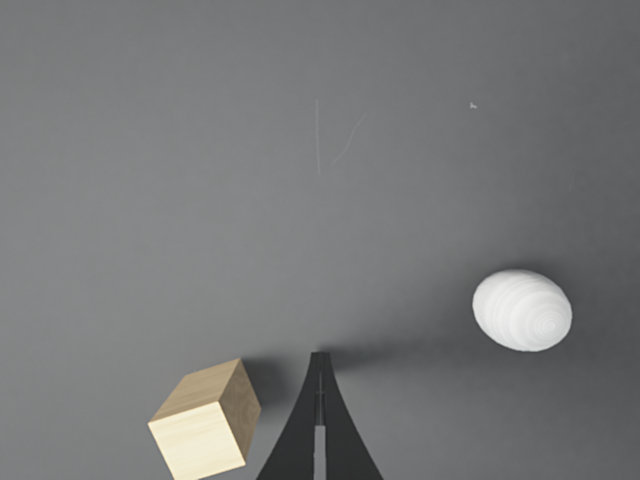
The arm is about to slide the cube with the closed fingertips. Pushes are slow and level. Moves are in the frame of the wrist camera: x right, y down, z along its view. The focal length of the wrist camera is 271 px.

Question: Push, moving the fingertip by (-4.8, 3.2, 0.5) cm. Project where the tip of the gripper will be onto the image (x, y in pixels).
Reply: (239, 415)

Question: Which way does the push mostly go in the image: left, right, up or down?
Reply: left

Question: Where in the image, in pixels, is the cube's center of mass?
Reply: (211, 415)

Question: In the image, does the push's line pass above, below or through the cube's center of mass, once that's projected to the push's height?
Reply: Below it

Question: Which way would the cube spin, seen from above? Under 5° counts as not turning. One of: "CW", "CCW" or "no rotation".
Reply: CW

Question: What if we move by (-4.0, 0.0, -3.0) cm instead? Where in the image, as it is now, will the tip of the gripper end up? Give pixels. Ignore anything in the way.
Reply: (234, 394)

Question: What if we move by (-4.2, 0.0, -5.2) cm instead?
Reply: (210, 427)
